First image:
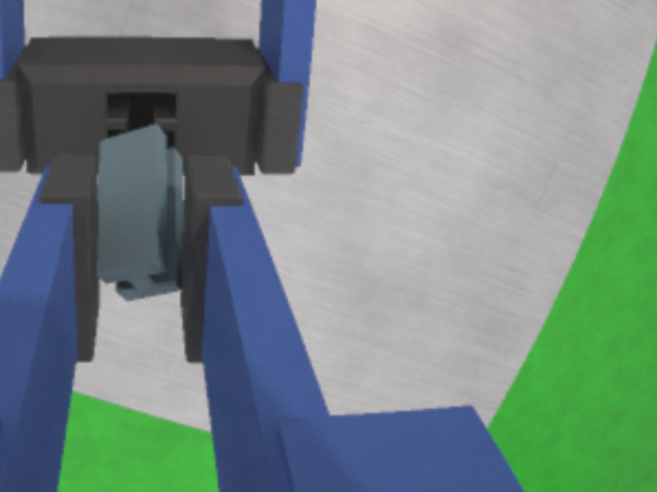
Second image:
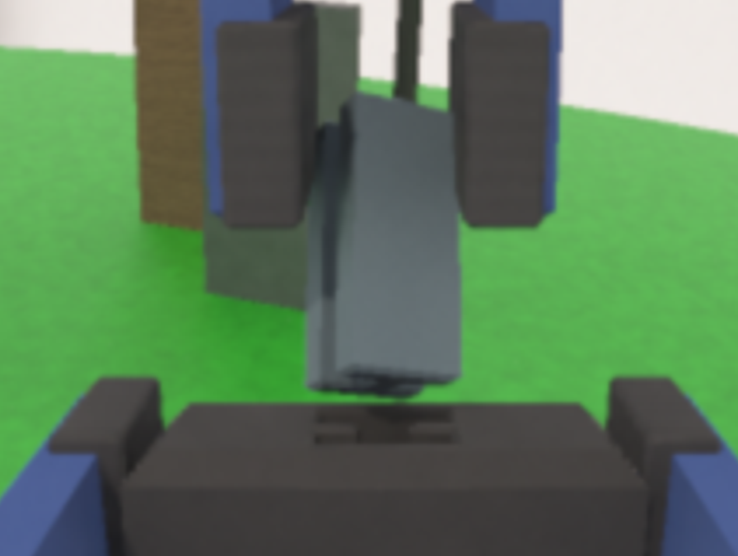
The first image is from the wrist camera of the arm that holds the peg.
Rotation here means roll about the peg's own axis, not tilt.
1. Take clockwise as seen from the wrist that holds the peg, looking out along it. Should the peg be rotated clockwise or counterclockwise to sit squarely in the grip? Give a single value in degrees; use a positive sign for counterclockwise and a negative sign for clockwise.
-26.2

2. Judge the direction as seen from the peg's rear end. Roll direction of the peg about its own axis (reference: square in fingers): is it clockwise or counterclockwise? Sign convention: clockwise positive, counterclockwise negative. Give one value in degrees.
-26.2

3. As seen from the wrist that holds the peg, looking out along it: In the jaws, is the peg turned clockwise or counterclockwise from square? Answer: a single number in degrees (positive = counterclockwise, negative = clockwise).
26.2

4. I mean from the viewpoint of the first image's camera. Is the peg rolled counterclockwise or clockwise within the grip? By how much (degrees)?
26.2° counterclockwise
